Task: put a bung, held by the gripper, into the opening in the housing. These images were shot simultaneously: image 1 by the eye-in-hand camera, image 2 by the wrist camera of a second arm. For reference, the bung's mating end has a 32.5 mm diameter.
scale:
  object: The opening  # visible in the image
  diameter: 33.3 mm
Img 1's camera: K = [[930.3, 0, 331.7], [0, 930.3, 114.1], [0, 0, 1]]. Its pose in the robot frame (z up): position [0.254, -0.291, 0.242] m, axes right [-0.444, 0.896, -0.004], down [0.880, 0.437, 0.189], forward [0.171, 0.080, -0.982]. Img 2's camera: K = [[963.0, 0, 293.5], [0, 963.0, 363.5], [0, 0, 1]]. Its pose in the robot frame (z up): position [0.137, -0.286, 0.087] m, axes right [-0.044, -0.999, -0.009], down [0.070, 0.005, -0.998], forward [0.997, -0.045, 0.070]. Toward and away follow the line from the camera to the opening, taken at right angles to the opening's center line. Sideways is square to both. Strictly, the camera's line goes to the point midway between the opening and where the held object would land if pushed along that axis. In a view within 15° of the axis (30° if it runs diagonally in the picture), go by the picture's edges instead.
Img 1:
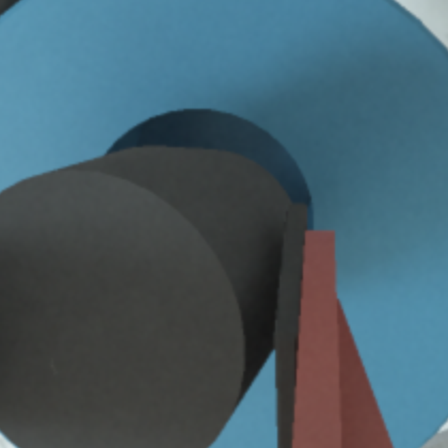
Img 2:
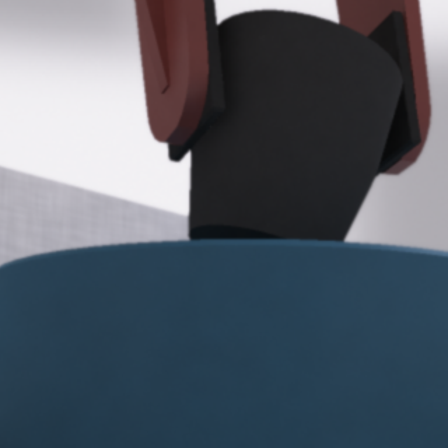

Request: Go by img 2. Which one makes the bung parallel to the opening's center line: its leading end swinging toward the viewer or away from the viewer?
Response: away

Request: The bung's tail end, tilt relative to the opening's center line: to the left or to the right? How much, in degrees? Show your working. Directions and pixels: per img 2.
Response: Leading end at [259, 252]
30 mm back along its center line: [299, 91]
If it were straight, that would be at [258, 78]
The difference has a component of 40.7 px to the right
At about 5.79 px/mm, that's 40.7 / 5.79 = 7.0 mm
Its tail end leans asin(7.0 / 30) = 13° that way, so its leading end points to the left
Answer: right, 13°

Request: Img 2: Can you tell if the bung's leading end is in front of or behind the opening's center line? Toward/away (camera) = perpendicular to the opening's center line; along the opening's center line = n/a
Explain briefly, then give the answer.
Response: Img 2: leading end at [259, 252], opening at [277, 282]
Img 1: leading end at [216, 236], opening at [199, 221]
Let g be the gap along the axis, d the offset away from img 2's camera, and s the offset to the right in img 2
s ≈ -3.1 mm
In img 2 it looks 5.0 mm out along the axis: 0.99 g - 0.13 d = 5.0
In img 1 it looks 0.7 mm out along the axis: 0.31 g + 0.95 d - 0.01 s = 0.7
Solving: g = 4.9 mm, d = -0.9 mm
Answer: in front
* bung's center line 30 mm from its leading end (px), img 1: [112, 314]
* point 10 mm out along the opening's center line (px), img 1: [188, 243]
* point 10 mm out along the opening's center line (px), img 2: [277, 223]
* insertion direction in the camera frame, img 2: [0.00, 1.00, -0.05]
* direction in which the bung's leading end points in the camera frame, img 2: [-0.23, 0.96, -0.17]
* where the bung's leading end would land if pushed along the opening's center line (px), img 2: [259, 281]
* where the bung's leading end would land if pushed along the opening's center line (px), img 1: [221, 226]
